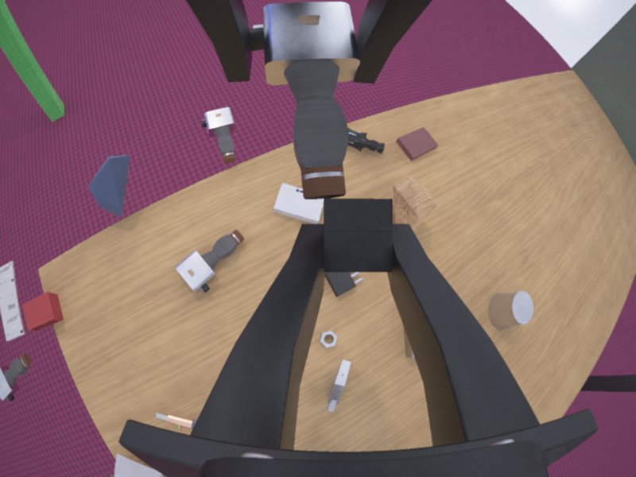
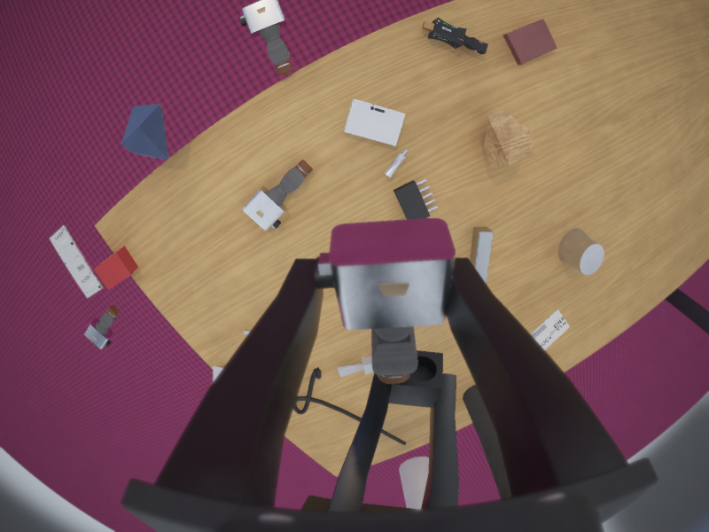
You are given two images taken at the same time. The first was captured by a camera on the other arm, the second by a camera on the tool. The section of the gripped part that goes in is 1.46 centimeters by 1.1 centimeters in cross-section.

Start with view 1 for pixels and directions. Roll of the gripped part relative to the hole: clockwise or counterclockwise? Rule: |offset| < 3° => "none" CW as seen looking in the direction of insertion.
Counterclockwise

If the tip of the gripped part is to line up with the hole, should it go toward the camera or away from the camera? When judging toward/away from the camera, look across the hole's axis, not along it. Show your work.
View 1: tip at [324, 197], hole at [356, 200]
View 2: tip at [394, 373], hole at [418, 368]
Let g be the gap along the axis, d the offset away from view 1's camera, and s the offset to the right in view 1
s ≈ -10.9 mm
In view 1 it looks 1.2 mm out along the axis: 1.0 g - 0.07 d = 1.2
In view 2 it looks -5.5 mm out along the axis: 0.48 g + 0.86 d + 0.18 s = -5.5
Solving: g = 0.9 mm, d = -4.6 mm
So: Away

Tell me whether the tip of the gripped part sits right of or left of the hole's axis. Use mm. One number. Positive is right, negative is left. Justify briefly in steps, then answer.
Tip at [324, 197], hole at [356, 200]
Gap along the axis ≈ 0.8 mm
Pushed straight in, it lands at [324, 199]
Its miss has a component of 31.7 px left
Scale that way ≈ 2.9 px/mm
Offset = 31.7 / 2.9 = 10.9 mm
So: -10.9

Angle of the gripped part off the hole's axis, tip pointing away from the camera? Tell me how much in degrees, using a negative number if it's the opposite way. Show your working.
Tip at [324, 197]
50 mm back along its center line: [311, 66]
If it were straight, that would be at [324, 64]
The difference has a component of 1.4 px away from the camera
At about 1.26 px/mm, that's 1.4 / 1.26 = 1.1 mm
Its back end leans asin(1.1 / 50) = 1° that way, so its tip points toward the camera
So: -1

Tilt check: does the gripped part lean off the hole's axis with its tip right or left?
Right

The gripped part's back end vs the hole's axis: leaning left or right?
Left
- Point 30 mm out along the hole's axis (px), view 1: [355, 119]
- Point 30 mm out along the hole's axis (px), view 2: [430, 332]
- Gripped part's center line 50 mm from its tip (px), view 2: [392, 301]
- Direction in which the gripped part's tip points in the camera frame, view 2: [0.10, 0.72, 0.69]
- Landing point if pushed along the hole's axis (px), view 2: [393, 374]
